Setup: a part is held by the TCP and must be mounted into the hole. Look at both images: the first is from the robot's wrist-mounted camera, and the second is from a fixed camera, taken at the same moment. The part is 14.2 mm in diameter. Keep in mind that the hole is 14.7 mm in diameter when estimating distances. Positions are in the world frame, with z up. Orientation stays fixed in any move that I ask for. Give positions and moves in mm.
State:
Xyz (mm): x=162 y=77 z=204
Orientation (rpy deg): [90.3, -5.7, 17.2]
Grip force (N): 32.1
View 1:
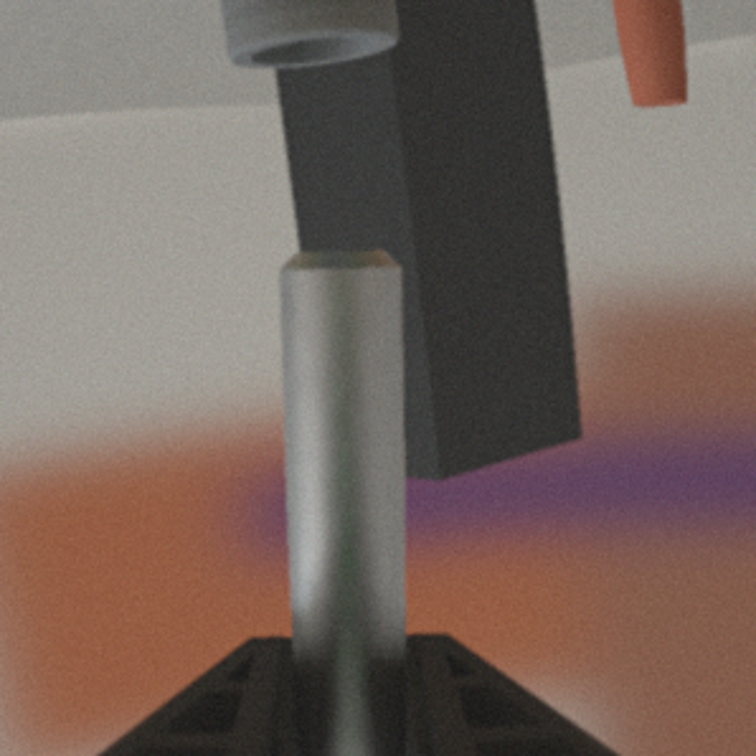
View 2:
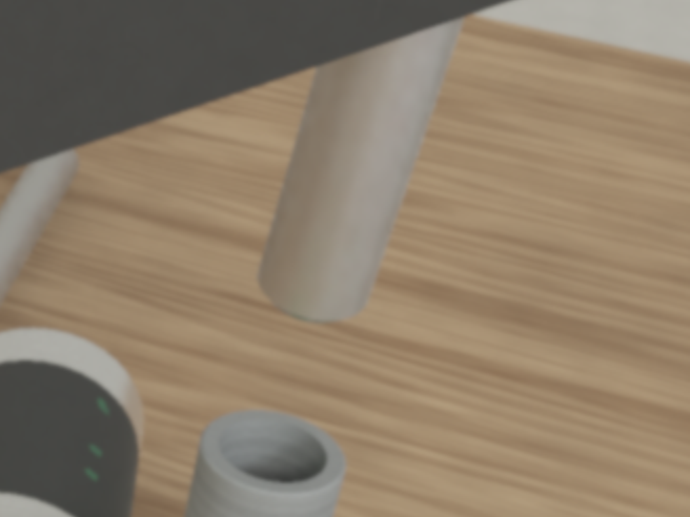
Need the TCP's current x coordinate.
162
